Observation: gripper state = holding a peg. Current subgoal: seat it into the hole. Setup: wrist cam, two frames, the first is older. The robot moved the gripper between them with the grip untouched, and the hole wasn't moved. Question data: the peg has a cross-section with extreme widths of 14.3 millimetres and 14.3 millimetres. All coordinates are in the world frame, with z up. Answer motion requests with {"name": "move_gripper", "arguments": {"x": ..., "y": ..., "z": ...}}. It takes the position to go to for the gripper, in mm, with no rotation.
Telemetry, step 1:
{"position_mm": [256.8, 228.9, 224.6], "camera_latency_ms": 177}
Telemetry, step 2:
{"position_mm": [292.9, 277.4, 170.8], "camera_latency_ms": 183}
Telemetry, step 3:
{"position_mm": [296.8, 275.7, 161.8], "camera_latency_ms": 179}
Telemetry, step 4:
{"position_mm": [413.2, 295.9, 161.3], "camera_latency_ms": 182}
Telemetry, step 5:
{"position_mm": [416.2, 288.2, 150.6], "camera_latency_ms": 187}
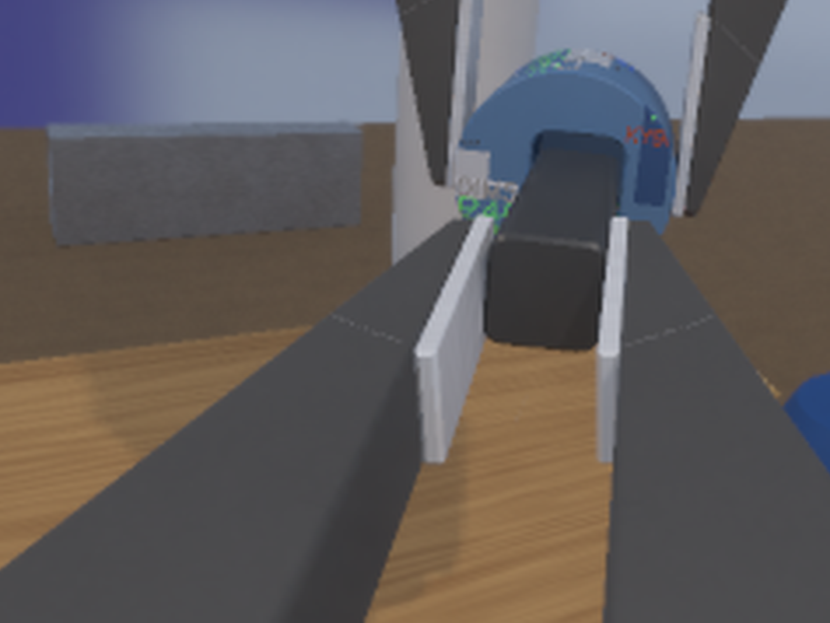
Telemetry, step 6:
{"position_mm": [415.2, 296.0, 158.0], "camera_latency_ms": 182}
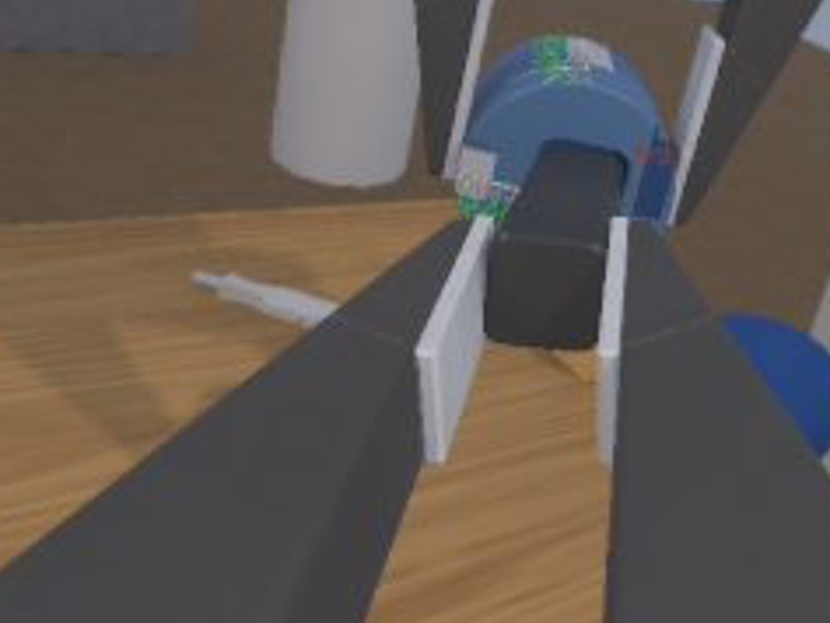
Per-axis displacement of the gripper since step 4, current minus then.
[2.0, 0.1, -3.3]

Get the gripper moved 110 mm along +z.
{"name": "move_gripper", "arguments": {"x": 415.2, "y": 296.0, "z": 268.0}}
